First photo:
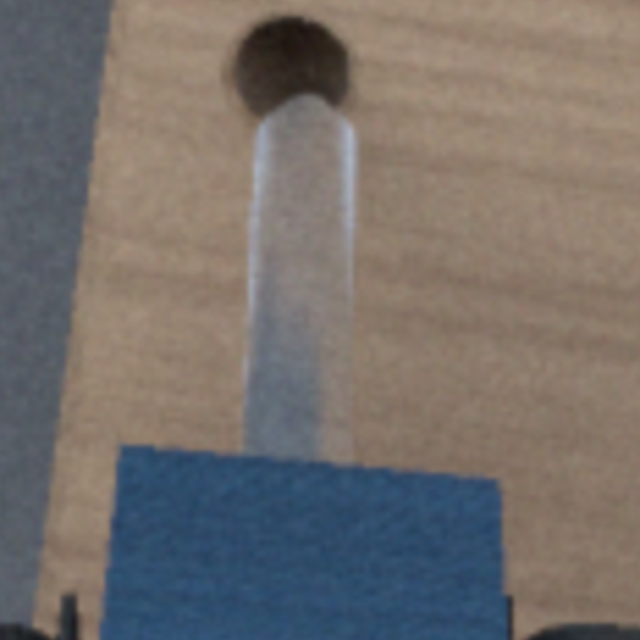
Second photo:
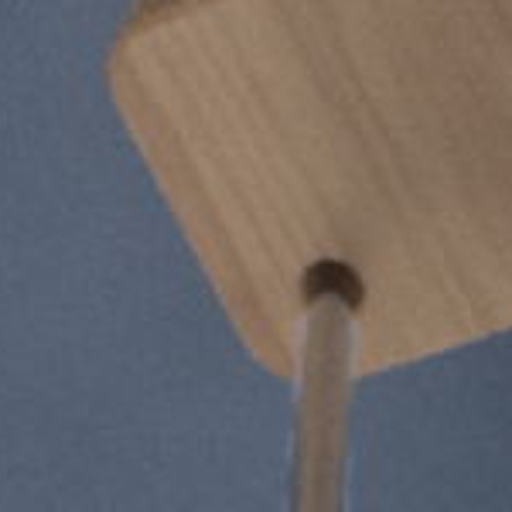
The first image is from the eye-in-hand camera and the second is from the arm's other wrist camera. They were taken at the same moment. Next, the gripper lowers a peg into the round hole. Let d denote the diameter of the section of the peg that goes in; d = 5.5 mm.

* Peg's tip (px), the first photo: (306, 115)
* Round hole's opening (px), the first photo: (291, 76)
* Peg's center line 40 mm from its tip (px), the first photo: (293, 545)
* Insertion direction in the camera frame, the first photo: [0.00, -0.42, 0.91]
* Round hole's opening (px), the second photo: (332, 292)
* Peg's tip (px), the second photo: (330, 304)
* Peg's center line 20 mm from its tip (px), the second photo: (318, 464)
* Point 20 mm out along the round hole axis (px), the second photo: (298, 465)
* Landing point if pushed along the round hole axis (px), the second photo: (335, 280)
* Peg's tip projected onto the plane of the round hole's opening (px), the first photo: (308, 95)
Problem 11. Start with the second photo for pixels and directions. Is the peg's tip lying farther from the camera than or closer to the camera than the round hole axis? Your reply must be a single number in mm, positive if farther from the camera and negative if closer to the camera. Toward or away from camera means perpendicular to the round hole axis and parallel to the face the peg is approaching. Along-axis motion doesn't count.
-1.5
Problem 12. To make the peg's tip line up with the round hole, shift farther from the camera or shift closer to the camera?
Farther
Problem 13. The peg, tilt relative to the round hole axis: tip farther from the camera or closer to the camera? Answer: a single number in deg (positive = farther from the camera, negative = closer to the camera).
7
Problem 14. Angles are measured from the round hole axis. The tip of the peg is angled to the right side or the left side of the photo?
It is angled to the left side.
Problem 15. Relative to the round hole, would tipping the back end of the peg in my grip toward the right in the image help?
No
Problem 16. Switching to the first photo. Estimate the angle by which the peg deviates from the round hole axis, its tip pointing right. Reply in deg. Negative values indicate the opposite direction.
-2
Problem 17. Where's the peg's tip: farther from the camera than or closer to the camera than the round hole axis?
Farther
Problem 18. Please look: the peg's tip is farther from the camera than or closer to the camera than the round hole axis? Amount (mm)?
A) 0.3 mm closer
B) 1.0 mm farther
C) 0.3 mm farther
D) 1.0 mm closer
B
